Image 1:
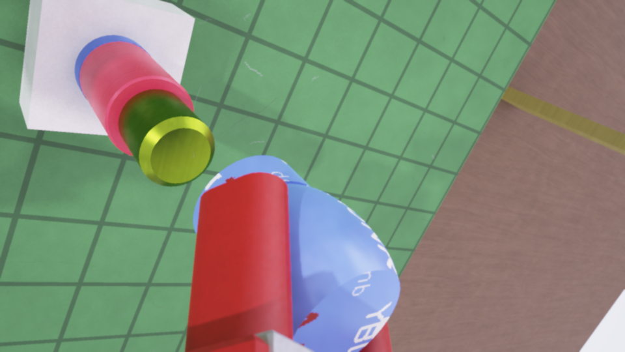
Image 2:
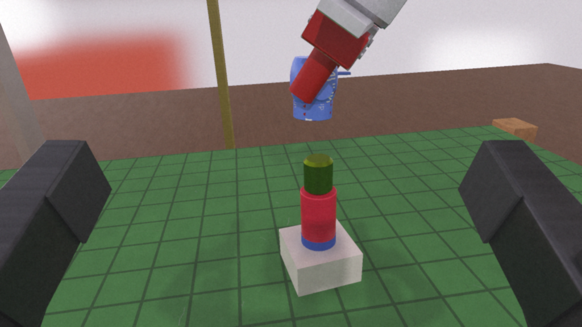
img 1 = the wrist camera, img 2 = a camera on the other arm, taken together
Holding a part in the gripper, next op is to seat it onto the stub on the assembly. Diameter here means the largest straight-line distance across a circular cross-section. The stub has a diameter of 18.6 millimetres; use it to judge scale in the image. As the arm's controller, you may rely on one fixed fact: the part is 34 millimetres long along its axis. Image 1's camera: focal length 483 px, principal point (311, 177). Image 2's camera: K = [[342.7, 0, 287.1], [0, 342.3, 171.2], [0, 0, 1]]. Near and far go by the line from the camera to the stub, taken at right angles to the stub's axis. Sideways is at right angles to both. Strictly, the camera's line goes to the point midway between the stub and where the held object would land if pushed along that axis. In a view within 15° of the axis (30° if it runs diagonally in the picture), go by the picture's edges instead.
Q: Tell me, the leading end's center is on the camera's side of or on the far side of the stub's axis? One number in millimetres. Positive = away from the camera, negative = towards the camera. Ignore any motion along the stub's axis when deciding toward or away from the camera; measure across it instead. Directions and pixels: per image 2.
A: +3.1

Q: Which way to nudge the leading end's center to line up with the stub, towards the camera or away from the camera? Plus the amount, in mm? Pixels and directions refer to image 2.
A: Towards, 3.1 mm

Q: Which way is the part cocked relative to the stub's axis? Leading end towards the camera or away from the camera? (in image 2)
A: Towards

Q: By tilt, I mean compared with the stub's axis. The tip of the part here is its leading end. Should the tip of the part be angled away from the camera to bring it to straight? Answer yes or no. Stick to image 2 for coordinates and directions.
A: yes
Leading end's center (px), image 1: (246, 204)
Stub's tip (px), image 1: (181, 156)
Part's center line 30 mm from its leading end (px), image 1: (332, 307)
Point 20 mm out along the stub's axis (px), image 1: (214, 198)
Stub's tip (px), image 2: (318, 158)
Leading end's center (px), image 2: (312, 116)
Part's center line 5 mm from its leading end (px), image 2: (312, 108)
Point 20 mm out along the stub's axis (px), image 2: (318, 127)
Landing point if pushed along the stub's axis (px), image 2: (312, 156)
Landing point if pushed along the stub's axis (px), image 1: (199, 149)

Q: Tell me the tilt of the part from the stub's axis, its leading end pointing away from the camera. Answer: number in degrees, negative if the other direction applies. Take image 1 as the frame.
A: -4

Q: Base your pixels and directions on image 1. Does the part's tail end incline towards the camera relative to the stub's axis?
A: No
